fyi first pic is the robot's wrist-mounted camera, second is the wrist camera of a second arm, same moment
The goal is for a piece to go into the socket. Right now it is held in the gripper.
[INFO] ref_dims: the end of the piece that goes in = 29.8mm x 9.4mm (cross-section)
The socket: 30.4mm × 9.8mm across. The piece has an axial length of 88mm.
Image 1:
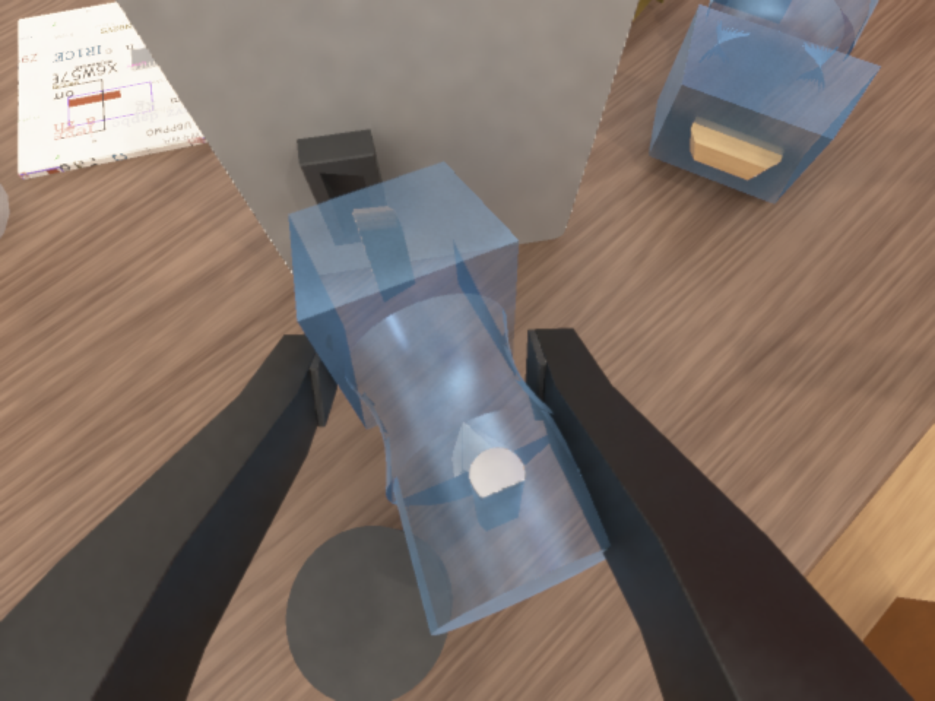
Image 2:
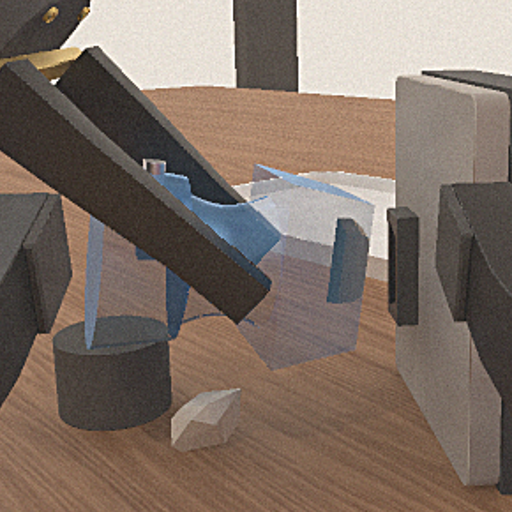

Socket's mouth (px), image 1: (352,206)
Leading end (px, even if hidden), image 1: (379,236)
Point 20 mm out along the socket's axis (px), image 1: (361,274)
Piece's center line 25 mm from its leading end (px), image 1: (413,315)
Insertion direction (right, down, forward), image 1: [-0.17, -0.93, 0.32]
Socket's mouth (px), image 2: (392,266)
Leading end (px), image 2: (362,265)
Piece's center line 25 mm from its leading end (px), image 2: (292,262)
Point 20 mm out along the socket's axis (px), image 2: (334,269)
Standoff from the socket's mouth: 11.6 mm
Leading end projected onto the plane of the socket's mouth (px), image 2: (395,263)
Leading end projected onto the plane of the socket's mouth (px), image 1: (373,197)
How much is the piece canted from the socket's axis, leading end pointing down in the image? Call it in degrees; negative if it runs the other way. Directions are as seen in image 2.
5
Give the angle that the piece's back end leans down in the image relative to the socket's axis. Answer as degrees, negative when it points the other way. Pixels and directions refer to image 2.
-5
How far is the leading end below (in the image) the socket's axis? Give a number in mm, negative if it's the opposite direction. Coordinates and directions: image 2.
-0.8
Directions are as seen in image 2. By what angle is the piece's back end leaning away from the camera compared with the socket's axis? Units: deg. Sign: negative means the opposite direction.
-14
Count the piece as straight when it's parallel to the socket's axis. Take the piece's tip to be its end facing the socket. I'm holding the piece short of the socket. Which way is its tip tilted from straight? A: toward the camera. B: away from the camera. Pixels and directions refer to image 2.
B
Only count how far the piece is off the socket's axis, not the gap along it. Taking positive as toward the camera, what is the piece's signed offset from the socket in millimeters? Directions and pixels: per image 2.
+6.5 mm
